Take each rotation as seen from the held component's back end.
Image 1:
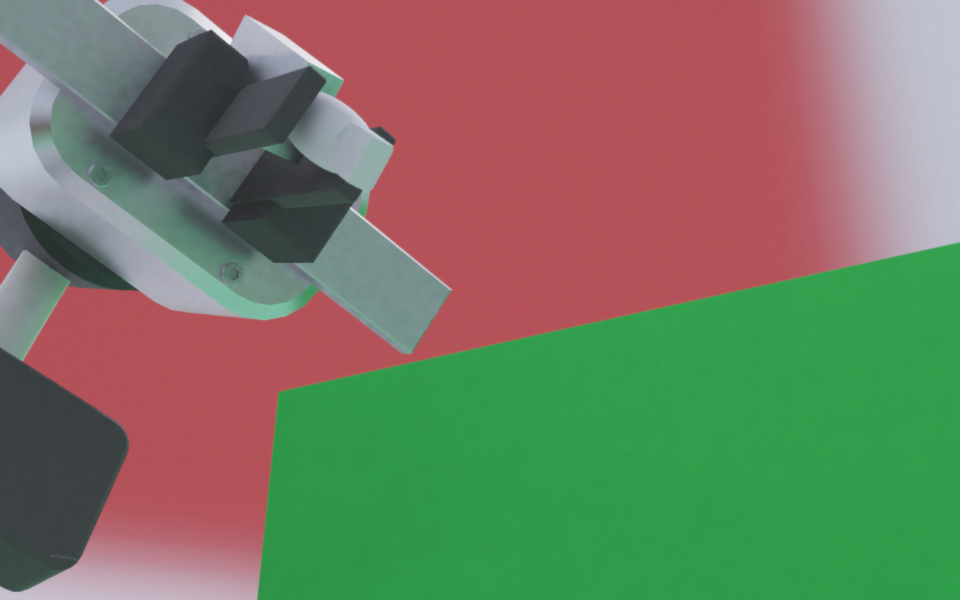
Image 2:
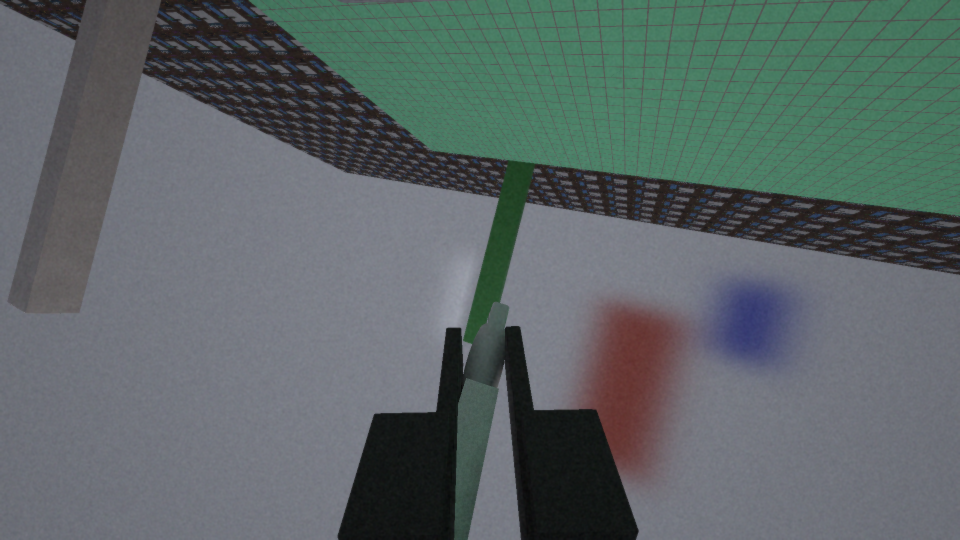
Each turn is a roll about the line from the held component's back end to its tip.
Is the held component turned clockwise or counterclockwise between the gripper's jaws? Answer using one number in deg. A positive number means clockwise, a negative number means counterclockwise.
13
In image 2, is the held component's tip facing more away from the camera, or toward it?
away
